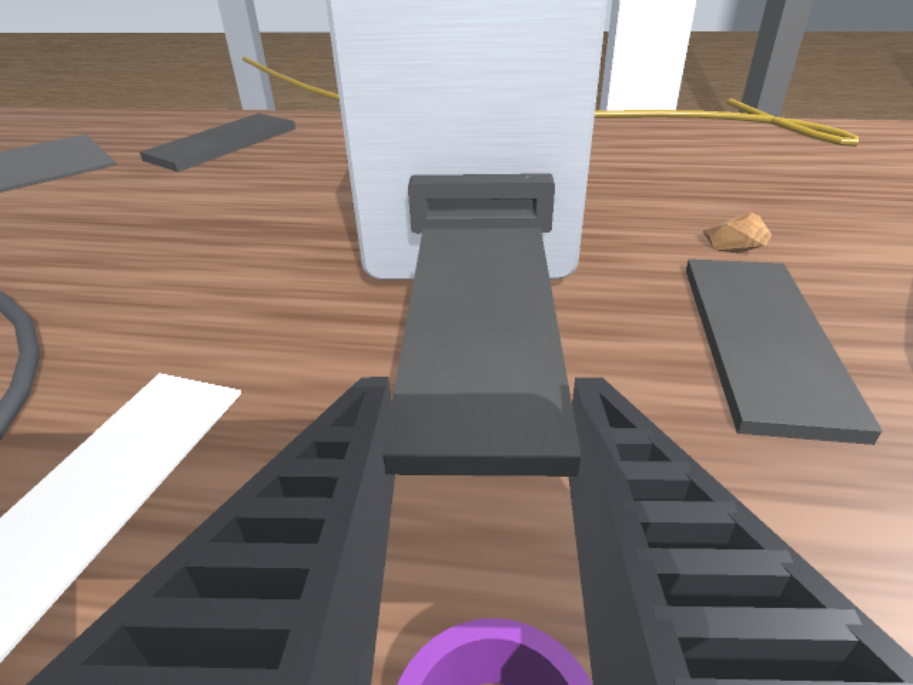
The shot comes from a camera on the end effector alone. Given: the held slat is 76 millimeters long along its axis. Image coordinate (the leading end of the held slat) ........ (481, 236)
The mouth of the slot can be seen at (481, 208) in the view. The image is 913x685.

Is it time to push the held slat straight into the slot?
Yes. It's lined up and straight, so push it straight in.
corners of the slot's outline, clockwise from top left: (426, 200), (536, 199), (535, 216), (427, 217)
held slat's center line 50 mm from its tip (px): (481, 359)
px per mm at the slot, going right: 3.6
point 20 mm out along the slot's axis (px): (481, 242)
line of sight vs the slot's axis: 24 degrees
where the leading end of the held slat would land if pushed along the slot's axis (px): (481, 208)
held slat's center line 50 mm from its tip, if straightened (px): (481, 359)
